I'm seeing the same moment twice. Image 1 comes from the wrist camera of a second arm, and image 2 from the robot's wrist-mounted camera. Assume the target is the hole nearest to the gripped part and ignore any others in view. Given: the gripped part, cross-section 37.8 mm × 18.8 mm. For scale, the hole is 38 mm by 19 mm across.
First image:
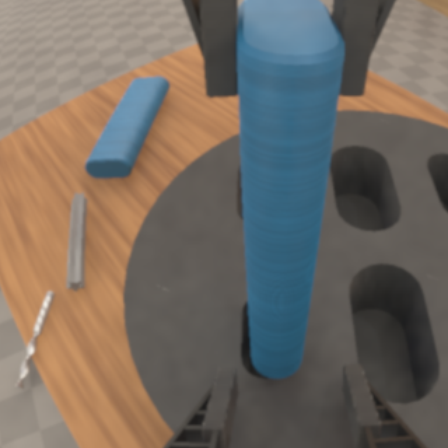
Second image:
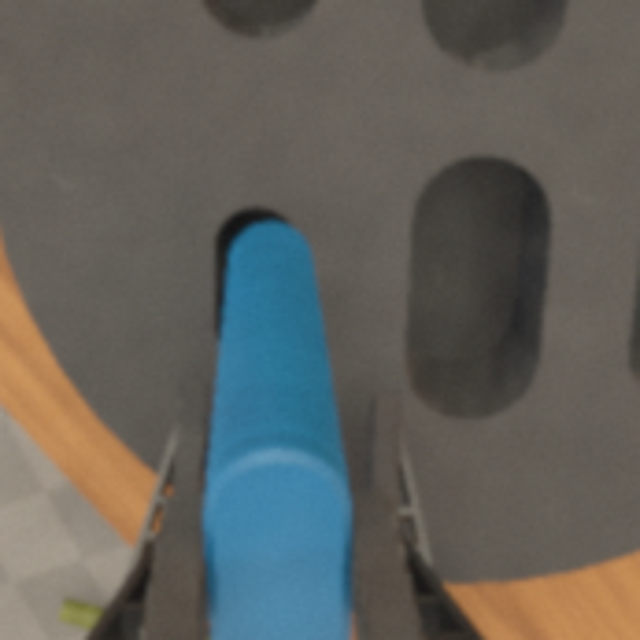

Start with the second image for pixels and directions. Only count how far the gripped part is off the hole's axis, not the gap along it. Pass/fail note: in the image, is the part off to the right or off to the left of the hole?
Off to the right
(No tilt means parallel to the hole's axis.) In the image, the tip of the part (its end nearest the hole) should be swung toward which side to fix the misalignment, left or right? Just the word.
right
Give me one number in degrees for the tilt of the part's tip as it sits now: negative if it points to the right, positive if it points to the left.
+3°
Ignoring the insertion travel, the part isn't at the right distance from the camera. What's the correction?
Bring it closer to the camera.
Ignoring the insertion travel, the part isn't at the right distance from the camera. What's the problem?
It's too far from the camera.
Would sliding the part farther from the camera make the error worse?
Yes
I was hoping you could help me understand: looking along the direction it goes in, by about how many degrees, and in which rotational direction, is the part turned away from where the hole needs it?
2° counterclockwise
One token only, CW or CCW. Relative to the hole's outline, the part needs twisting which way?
CW
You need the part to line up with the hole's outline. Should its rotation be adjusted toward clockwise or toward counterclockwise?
It should be adjusted toward clockwise.
